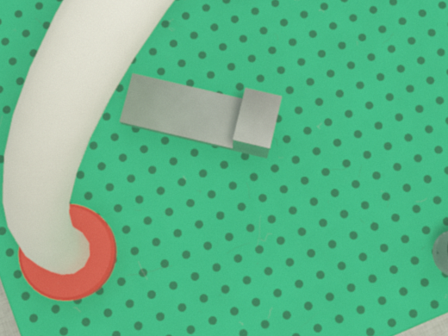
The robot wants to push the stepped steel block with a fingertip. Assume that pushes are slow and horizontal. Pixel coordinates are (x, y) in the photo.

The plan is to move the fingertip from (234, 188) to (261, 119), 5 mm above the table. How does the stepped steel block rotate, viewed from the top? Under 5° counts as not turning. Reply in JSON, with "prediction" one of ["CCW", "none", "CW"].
{"prediction": "CCW"}
